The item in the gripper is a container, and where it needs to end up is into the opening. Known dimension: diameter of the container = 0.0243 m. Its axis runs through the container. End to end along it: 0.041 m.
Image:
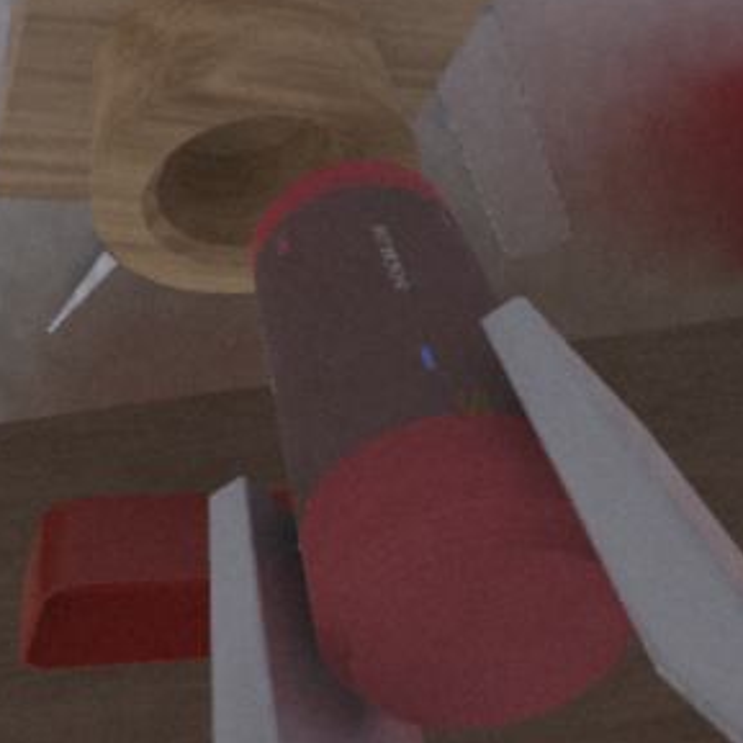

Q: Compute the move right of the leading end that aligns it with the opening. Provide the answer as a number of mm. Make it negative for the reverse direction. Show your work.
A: Leading end at (348, 234), opening at (258, 197)
Gap along the axis ≈ 10.5 mm
Pushed straight in, it lands at (326, 165)
Its miss has a component of 74.7 px right
Scale that way ≈ 7.55 px/mm
Offset = 74.7 / 7.55 = 9.9 mm
Answer: -9.9

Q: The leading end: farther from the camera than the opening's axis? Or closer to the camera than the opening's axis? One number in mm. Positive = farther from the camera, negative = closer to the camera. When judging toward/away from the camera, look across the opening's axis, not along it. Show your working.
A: Leading end at (348, 234), opening at (258, 197)
Gap along the axis ≈ 10.5 mm
Pushed straight in, it lands at (326, 165)
Its miss has a component of 15.6 px closer to the camera
Scale that way ≈ 4.78 px/mm
Offset = 15.6 / 4.78 = 3.3 mm
Answer: -3.3

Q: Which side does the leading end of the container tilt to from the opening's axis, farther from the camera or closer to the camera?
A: Farther
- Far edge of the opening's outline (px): (275, 254)
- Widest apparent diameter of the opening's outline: 202 px
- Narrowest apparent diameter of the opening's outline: 127 px
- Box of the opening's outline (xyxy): [157, 127, 357, 258]
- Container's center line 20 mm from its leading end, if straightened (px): (402, 410)
